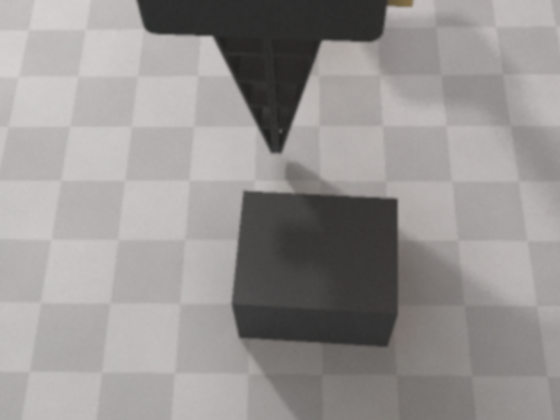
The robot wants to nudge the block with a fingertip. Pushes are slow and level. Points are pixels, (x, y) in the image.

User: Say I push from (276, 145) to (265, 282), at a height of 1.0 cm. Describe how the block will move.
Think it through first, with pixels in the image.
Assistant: In the image, it goes mostly down.
The center of mass is at (316, 270). Projected to the push's height, it's at (315, 279).
The push's line passes left of the center of mass.
Pushing down, left of the center of mass, turns it counterclockwise.
Answer: It slides, and turns counterclockwise by about 35° (seen from above).
